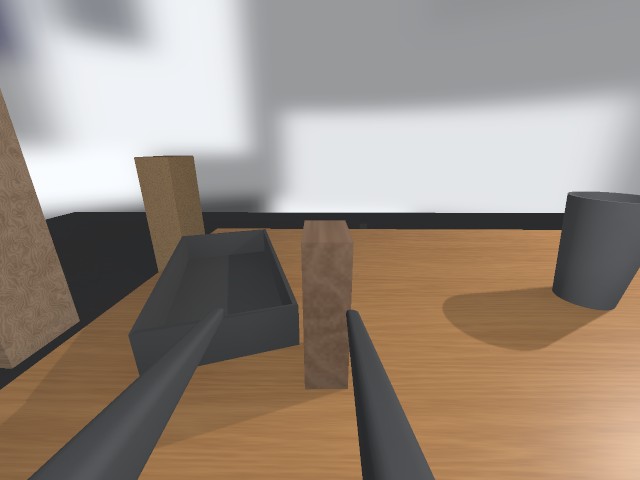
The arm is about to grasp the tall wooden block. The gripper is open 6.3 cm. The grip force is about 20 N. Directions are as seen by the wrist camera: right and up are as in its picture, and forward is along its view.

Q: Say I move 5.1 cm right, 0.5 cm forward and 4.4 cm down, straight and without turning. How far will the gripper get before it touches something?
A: All the way

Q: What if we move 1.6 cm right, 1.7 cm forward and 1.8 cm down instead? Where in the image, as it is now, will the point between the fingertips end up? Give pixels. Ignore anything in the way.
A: [317, 336]

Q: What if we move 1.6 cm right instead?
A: [315, 312]
